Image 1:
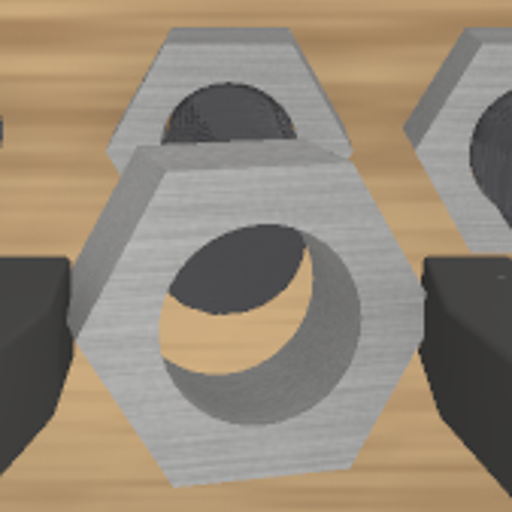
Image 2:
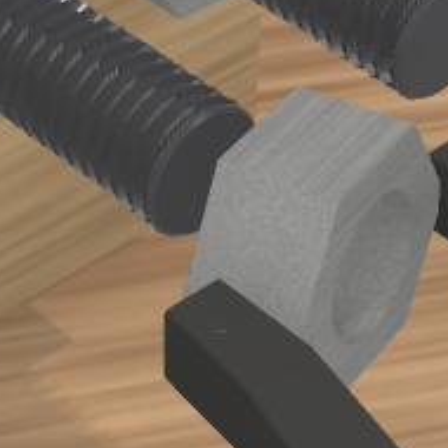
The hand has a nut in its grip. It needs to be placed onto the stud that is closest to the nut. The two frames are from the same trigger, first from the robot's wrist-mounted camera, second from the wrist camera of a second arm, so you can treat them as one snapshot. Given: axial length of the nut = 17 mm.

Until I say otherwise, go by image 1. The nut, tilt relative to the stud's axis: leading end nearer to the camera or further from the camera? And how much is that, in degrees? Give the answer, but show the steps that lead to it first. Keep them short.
Leading end at x=223, y=285
10 mm back along its center line: x=244, y=308
If it were straight, that would be at x=221, y=316
The difference has a component of 7.8 px nearer to the camera
At about 9.06 px/mm, that's 7.8 / 9.06 = 0.9 mm
Its tail end leans asin(0.9 / 10) = 5° that way, so its leading end points further from the camera
Answer: 5° further
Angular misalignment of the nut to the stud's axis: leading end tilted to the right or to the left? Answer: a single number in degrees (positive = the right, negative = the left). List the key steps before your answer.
Leading end at x=223, y=285
10 mm back along its center line: x=244, y=308
If it were straight, that would be at x=221, y=316
The difference has a component of 22.9 px to the right
At about 9.63 px/mm, that's 22.9 / 9.63 = 2.4 mm
Its tail end leans asin(2.4 / 10) = 14° that way, so its leading end points to the left
Answer: -14
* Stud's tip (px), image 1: x=224, y=239
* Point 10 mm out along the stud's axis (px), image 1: x=223, y=265
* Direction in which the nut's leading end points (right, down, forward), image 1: [-0.24, -0.23, 0.94]
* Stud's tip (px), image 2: x=207, y=174
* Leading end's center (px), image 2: x=259, y=225
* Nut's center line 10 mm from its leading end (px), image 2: x=325, y=249
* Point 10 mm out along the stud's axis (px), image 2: x=260, y=211
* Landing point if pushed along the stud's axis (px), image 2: x=206, y=188
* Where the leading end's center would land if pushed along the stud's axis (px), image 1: x=224, y=257
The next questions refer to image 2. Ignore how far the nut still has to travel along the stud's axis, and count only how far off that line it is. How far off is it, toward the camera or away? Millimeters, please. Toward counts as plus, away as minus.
-1.7 mm
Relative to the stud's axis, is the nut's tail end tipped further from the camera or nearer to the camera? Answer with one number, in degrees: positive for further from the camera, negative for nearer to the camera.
6
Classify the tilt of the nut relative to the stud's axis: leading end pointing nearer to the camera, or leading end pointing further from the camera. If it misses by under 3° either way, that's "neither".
Nearer
